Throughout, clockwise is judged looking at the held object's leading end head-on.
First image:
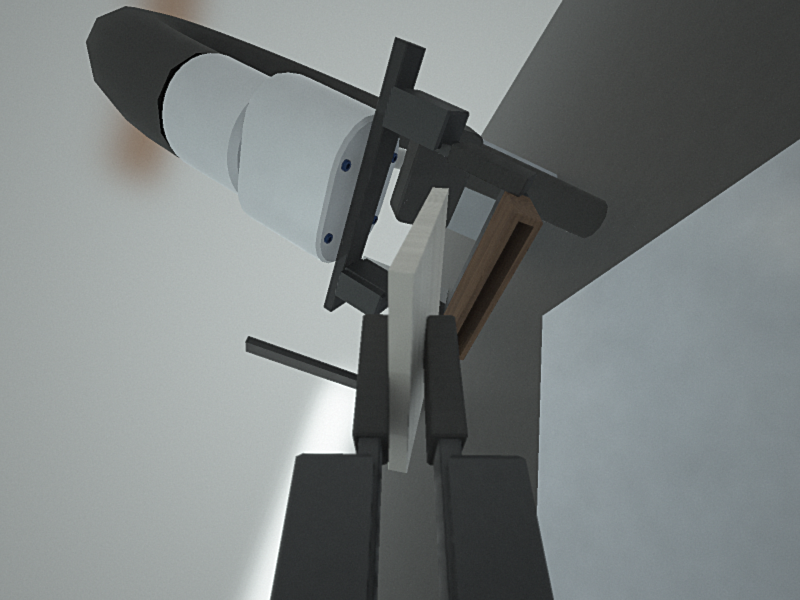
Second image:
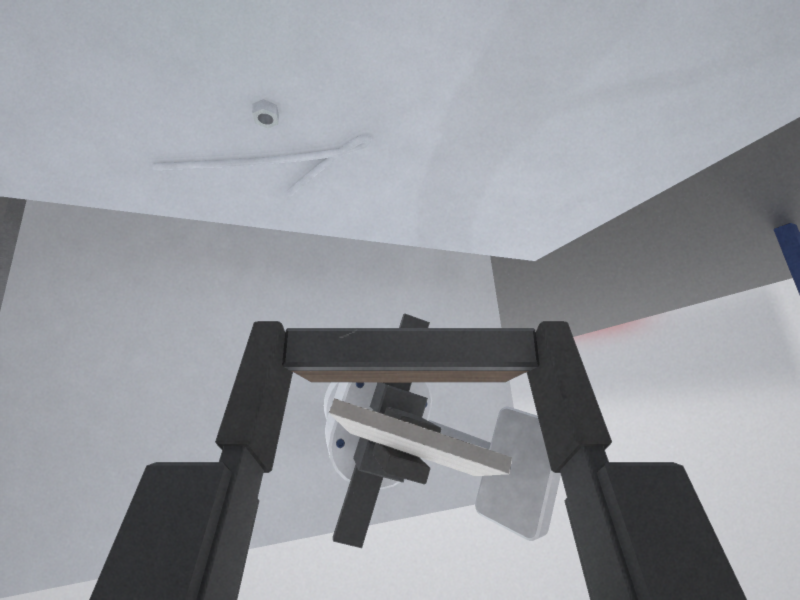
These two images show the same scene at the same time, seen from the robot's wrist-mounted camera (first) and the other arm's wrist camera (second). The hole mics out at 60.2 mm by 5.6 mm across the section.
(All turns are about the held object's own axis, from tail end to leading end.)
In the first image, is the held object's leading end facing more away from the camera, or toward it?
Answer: Away
